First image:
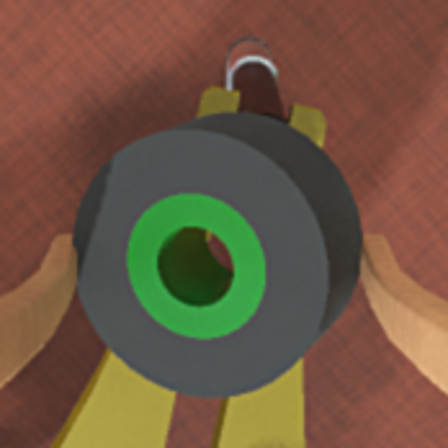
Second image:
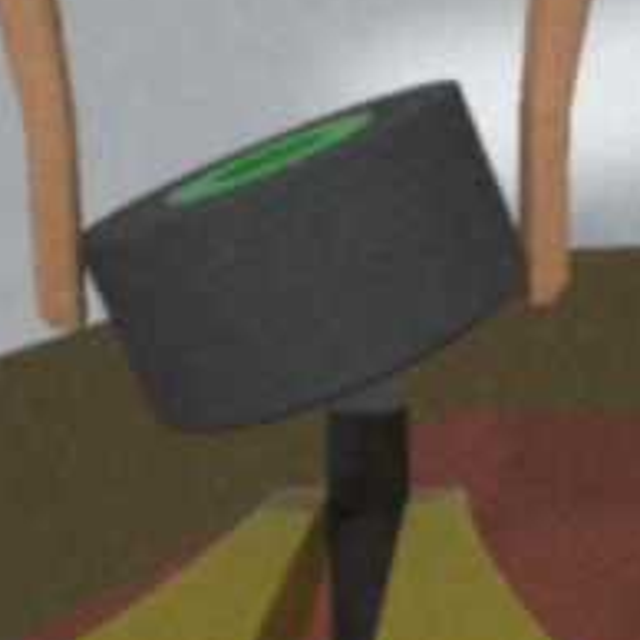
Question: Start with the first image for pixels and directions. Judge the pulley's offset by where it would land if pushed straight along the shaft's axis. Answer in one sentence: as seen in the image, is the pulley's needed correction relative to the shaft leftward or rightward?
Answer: Its needed correction is rightward.
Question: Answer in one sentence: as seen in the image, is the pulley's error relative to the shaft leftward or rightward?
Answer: Its error is leftward.
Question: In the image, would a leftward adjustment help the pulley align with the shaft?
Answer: No
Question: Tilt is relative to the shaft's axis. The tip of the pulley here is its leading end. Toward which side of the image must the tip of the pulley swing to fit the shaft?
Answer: Left
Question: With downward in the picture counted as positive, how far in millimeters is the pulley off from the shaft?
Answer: +12.5 mm
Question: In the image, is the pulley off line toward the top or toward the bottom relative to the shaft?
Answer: Toward the bottom
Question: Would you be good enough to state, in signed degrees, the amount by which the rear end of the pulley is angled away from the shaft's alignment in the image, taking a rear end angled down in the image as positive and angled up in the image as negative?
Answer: -2°
